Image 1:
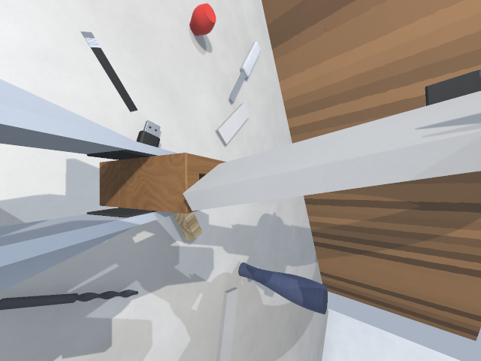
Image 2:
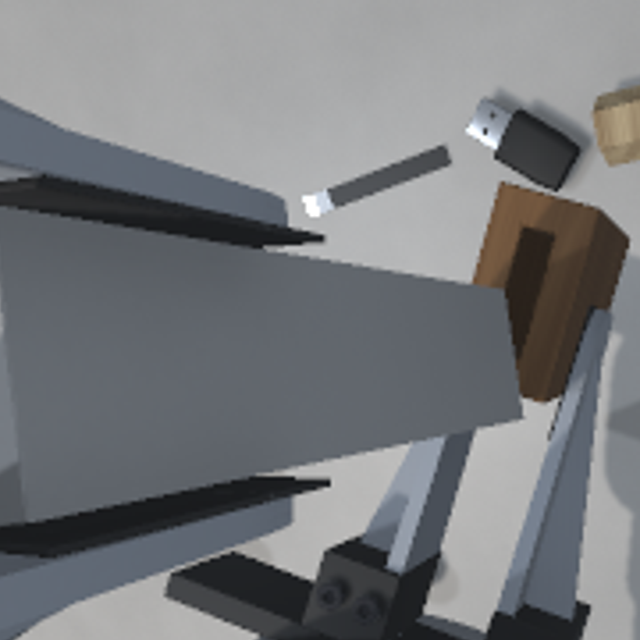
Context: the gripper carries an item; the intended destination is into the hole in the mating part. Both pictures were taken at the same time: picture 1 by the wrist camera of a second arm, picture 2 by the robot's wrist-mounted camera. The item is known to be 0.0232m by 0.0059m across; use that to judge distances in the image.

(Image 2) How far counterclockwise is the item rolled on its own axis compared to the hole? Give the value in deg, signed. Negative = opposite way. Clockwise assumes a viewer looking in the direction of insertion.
27

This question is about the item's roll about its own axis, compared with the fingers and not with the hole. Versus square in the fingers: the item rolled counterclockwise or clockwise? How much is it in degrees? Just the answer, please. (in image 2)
8° counterclockwise

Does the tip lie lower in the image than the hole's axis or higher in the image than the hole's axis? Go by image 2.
Lower

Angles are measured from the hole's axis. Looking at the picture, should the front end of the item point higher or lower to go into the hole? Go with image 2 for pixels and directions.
higher

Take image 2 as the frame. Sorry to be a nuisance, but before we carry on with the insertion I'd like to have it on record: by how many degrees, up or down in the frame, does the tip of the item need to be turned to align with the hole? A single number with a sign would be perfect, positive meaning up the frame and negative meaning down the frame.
+2°

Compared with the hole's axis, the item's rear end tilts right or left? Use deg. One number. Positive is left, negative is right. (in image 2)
10

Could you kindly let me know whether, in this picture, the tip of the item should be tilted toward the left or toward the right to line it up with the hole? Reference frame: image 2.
The tip should be tilted toward the left.
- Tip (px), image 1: (207, 183)
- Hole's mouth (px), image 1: (218, 182)
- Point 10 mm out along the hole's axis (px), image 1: (239, 182)
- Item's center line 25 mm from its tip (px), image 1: (279, 167)
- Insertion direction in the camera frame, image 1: [-0.91, 0.01, 0.42]
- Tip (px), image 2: (499, 357)
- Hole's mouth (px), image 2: (521, 292)
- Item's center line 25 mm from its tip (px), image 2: (425, 358)
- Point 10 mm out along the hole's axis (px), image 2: (506, 289)
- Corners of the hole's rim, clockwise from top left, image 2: (523, 224), (555, 234), (519, 359), (487, 349)
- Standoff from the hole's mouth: 3.4 mm
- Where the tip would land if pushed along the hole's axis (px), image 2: (504, 356)
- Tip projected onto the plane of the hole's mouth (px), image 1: (199, 183)

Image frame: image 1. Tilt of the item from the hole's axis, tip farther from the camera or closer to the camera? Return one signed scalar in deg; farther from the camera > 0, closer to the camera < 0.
1
